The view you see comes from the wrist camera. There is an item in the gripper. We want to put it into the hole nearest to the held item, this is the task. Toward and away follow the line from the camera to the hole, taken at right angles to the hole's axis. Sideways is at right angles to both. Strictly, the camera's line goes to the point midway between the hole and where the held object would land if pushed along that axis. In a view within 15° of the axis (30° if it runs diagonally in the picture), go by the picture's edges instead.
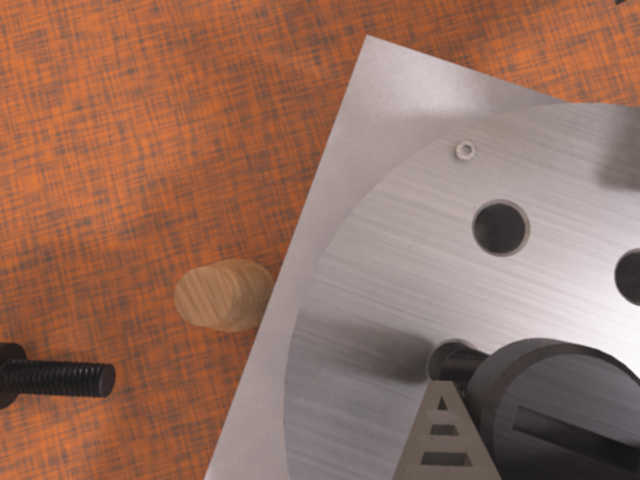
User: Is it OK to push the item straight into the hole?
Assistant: Yes. It's lined up and straight, so slide it straight in.
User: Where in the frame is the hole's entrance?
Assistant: (455, 369)
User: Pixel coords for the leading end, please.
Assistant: (466, 374)
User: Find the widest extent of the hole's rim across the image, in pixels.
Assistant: 55
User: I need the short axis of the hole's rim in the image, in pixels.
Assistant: 52
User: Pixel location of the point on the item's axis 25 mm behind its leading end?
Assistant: (498, 393)
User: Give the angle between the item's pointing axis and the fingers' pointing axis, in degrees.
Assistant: 30
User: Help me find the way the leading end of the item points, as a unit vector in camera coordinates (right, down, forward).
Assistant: [0.01, 0.11, 0.99]
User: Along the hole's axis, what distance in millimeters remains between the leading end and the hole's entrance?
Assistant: 11 mm
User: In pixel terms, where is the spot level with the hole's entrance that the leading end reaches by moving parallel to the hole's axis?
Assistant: (455, 368)
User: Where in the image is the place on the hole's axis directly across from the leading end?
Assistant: (466, 375)
